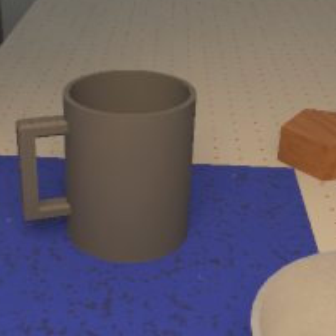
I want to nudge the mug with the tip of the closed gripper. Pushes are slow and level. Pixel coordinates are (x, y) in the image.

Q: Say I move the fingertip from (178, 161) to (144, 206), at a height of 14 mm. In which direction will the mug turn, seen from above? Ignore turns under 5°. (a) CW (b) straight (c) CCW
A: a
